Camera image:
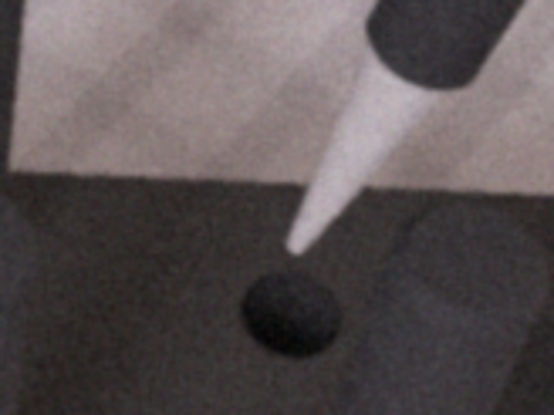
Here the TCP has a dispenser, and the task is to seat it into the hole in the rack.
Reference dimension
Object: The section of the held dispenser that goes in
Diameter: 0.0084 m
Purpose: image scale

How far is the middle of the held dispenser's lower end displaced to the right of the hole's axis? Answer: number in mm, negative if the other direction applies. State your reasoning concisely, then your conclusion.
Bottom at (295, 246), hole at (291, 314)
Gap along the axis ≈ 12.2 mm
Pushed straight in, it lands at (275, 316)
Its miss has a component of 14.8 px to the left
Scale that way ≈ 10.85 px/mm
Offset = 14.8 / 10.85 = 1.4 mm
So: -1.4
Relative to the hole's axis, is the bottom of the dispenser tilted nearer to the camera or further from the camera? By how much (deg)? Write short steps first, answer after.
If it were straight, the dispenser would be seen about 34° from end-on
It's seen about 52° from end-on
Its tail end leans 52 - 34 = 18° further from the camera, so its bottom points nearer to the camera
So: Nearer, 18°
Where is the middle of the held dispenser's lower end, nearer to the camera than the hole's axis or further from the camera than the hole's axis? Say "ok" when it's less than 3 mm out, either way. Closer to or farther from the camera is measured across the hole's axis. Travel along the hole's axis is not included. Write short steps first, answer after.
Bottom at (295, 246), hole at (291, 314)
Gap along the axis ≈ 12.2 mm
Pushed straight in, it lands at (275, 316)
Its miss has a component of 7.3 px nearer to the camera
Scale that way ≈ 9.0 px/mm
Offset = 7.3 / 9.0 = 0.8 mm
So: ok
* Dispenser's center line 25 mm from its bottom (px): (423, 43)
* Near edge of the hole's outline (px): (278, 356)
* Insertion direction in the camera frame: [-0.03, 0.59, 0.81]
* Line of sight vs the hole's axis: 33°
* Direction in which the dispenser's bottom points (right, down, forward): [-0.32, 0.71, 0.63]
